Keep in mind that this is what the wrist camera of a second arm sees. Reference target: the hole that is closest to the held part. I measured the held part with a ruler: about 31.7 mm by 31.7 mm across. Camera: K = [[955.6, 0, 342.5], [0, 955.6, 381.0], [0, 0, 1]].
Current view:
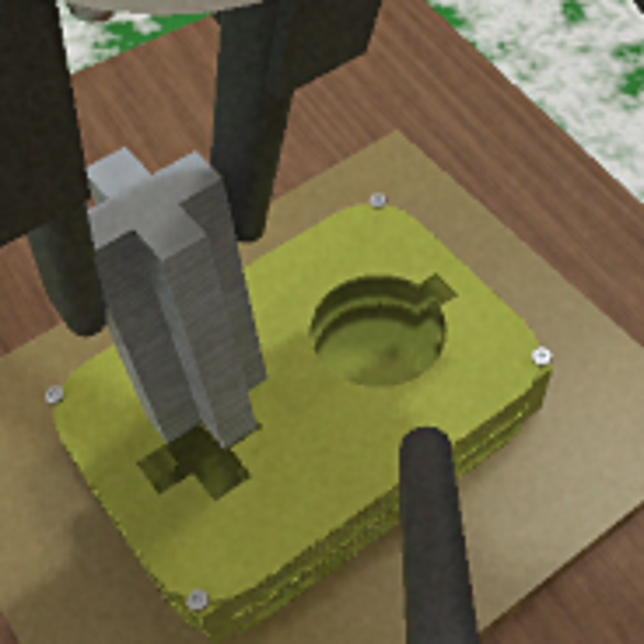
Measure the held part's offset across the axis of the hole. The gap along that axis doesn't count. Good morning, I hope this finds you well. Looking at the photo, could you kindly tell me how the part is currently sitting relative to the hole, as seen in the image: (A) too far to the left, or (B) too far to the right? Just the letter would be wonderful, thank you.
B

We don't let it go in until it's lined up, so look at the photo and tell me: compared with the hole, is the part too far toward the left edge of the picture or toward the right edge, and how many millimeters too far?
Toward the right edge, 6 mm

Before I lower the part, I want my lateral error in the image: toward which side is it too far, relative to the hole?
The right.

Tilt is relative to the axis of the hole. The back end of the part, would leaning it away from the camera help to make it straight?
No

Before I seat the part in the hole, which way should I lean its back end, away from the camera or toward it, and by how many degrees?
Toward the camera, by 2 degrees.

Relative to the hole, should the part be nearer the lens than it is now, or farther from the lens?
Nearer

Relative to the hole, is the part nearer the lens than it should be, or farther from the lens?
Farther
